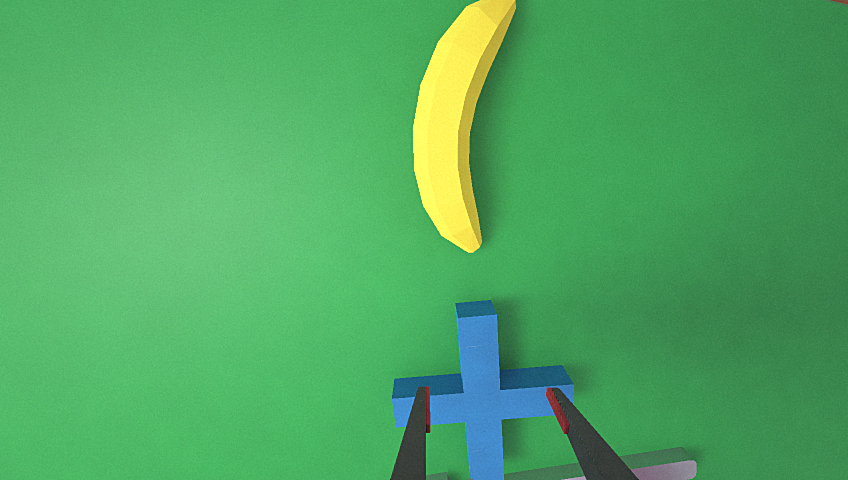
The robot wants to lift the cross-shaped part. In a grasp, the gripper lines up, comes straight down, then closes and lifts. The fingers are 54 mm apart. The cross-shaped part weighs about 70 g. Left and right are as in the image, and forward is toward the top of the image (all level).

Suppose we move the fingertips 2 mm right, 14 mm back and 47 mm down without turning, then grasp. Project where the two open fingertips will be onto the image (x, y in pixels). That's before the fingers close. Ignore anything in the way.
(431, 354) and (519, 354)

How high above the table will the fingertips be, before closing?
4 mm

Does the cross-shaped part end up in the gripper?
Yes.
